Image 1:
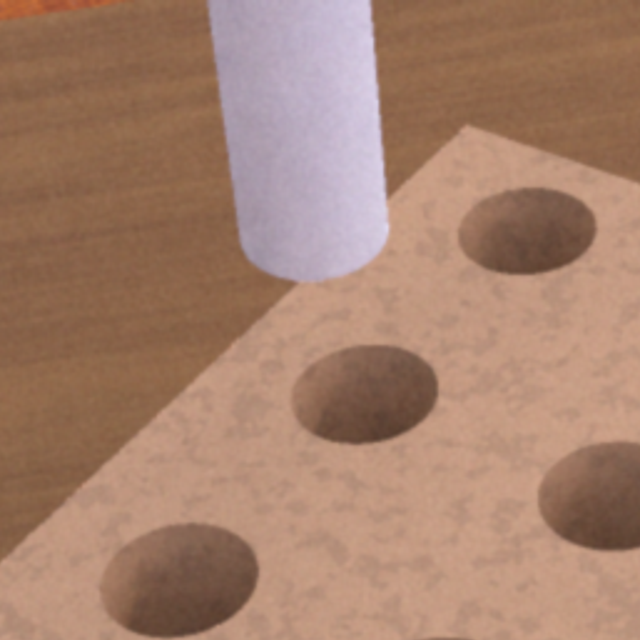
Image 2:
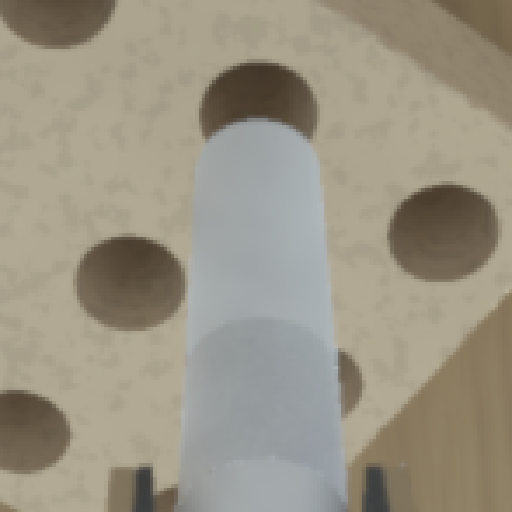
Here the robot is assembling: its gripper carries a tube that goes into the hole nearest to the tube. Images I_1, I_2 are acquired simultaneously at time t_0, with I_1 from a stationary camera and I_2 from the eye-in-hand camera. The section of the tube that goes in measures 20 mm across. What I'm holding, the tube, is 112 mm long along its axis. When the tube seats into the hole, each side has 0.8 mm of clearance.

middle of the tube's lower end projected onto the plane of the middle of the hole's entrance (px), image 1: x=341, y=400
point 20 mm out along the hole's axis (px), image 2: x=262, y=165

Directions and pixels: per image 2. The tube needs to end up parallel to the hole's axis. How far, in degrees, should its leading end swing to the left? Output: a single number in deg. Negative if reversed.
1
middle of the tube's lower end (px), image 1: x=314, y=238

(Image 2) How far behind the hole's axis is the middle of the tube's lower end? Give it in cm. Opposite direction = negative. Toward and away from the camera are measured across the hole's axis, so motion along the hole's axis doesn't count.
-0.35

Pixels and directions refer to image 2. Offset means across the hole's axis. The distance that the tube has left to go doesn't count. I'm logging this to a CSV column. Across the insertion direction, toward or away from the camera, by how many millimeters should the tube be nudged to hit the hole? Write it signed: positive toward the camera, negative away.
-3.5
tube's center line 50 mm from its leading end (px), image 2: x=260, y=355
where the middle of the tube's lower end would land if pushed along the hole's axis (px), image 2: x=252, y=98
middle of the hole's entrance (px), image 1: x=364, y=393
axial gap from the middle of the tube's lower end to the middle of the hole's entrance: 2.94 cm
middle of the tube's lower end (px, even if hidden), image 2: x=257, y=172
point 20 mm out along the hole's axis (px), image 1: x=348, y=285
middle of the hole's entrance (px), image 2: x=258, y=115

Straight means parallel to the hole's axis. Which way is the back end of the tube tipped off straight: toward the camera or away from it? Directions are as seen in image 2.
The back end is tipped away from the camera.

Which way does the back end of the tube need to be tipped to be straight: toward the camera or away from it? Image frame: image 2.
The back end needs to be tipped toward the camera.
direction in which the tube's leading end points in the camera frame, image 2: [0.03, -0.64, 0.77]
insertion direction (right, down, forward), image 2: [0.01, -0.60, 0.80]
